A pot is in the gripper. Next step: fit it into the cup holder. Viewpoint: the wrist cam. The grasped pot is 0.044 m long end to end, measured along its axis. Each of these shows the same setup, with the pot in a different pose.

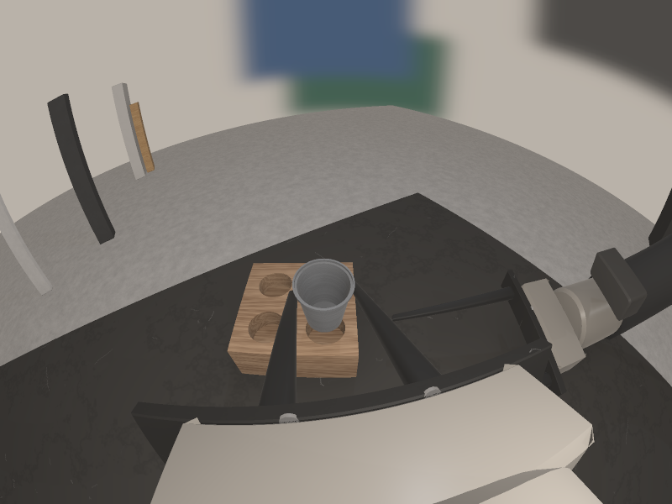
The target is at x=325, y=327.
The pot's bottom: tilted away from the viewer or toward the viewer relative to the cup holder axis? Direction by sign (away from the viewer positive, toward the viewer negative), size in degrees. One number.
9

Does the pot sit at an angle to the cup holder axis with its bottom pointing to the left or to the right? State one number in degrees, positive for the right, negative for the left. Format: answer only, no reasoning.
-1

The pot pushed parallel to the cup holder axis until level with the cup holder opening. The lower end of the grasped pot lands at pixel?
x=324, y=322

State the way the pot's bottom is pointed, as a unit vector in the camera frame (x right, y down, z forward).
[-0.02, 0.66, 0.75]

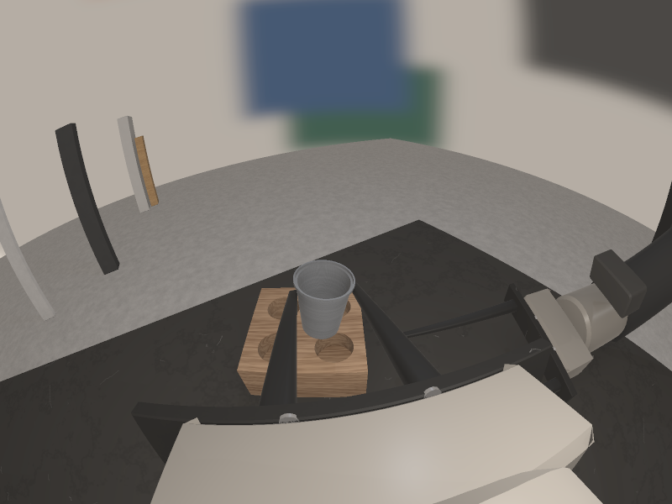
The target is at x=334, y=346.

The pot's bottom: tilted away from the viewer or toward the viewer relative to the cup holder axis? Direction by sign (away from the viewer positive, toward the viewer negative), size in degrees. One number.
3

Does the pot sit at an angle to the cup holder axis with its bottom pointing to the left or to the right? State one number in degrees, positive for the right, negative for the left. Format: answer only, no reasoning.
-7

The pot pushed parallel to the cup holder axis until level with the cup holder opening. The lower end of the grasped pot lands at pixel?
x=322, y=343

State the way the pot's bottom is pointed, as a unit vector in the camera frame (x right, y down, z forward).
[-0.09, 0.82, 0.56]

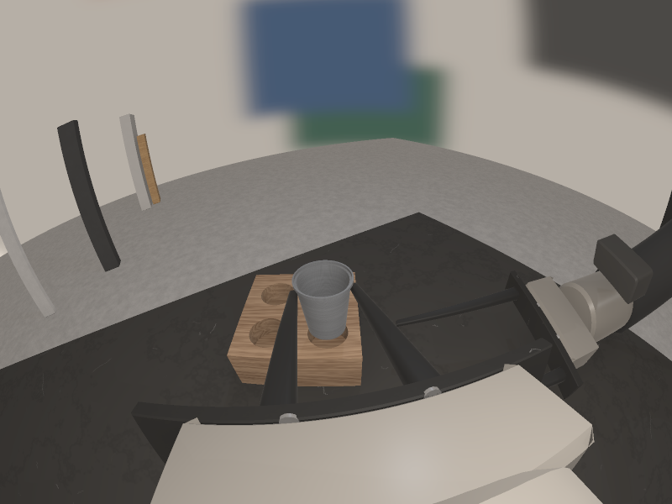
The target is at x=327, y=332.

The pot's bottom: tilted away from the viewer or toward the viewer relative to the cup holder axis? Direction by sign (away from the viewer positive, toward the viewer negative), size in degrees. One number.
0

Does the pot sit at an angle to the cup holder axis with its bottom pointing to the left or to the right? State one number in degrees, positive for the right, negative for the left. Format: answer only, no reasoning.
0

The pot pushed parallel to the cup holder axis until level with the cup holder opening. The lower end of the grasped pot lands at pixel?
x=327, y=332

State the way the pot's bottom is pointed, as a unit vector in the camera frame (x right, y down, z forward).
[0.04, 0.85, 0.53]

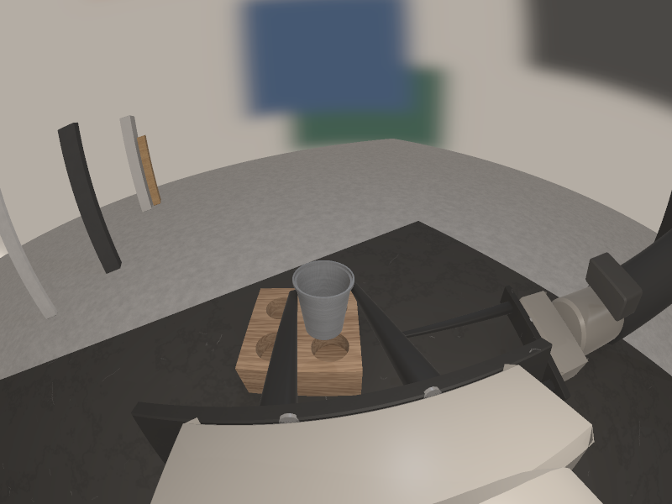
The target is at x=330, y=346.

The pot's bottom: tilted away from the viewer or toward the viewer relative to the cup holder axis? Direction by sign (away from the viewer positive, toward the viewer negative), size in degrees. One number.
0

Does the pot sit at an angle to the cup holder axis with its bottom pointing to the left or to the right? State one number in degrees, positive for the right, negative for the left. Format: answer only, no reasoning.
-4

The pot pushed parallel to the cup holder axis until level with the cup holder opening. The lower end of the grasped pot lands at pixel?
x=326, y=347

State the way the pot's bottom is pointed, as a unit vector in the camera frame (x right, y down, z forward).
[-0.02, 0.85, 0.53]

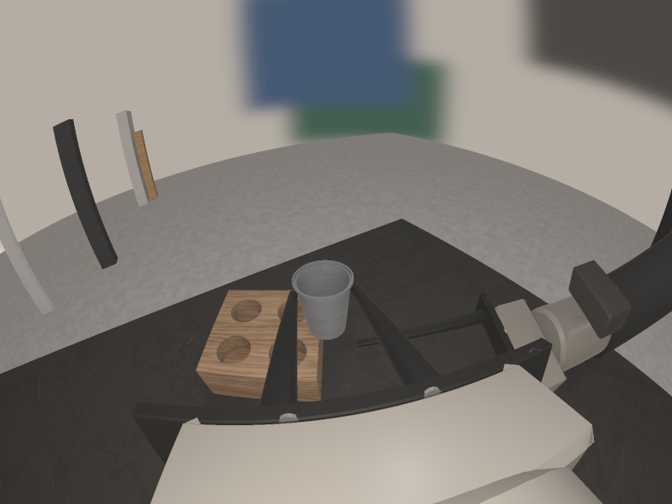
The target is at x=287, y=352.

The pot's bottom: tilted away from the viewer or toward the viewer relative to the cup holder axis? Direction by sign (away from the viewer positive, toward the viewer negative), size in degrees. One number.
-1

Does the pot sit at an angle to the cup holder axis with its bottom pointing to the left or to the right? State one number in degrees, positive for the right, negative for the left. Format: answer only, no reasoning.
0

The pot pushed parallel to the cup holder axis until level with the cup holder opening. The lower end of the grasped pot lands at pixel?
x=328, y=345

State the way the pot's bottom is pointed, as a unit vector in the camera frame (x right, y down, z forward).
[0.04, 0.85, 0.53]

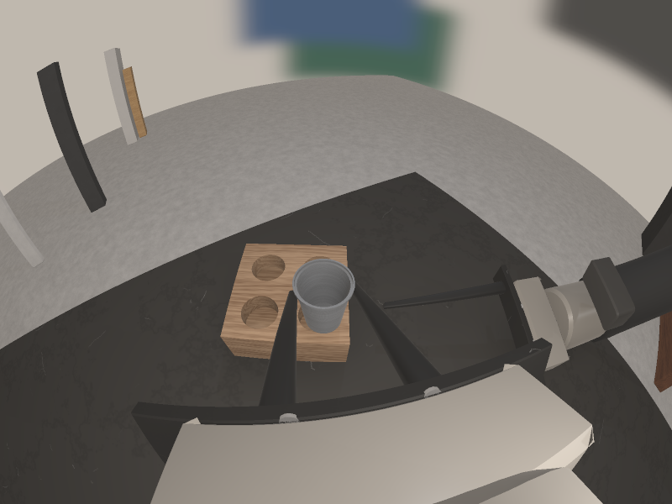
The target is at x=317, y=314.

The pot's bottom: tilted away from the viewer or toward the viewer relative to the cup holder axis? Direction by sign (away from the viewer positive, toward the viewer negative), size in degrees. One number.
0

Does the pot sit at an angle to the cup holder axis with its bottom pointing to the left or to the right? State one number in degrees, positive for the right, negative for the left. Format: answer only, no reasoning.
0

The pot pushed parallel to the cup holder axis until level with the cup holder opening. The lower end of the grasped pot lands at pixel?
x=323, y=319

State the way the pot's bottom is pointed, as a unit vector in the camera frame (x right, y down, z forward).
[-0.04, 0.69, 0.73]

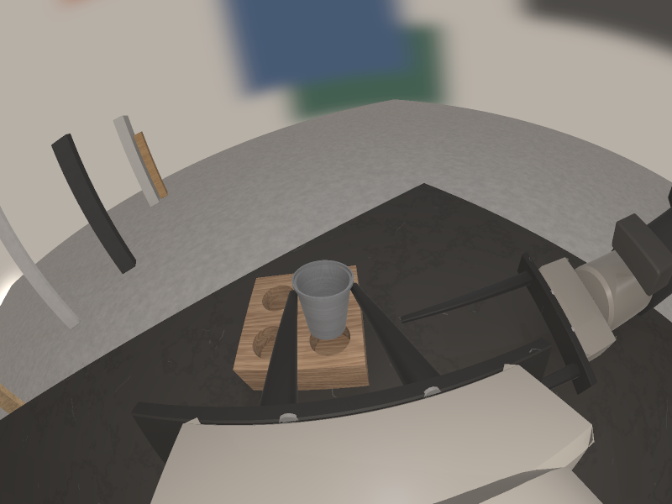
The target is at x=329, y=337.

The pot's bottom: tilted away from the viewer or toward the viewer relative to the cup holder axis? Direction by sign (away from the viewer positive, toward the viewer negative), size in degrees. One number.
-5

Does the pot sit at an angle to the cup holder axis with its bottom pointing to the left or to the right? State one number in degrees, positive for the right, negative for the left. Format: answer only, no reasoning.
-9

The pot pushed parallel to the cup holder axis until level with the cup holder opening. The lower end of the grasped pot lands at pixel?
x=328, y=330

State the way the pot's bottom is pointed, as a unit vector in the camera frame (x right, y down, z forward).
[0.04, 0.85, 0.53]
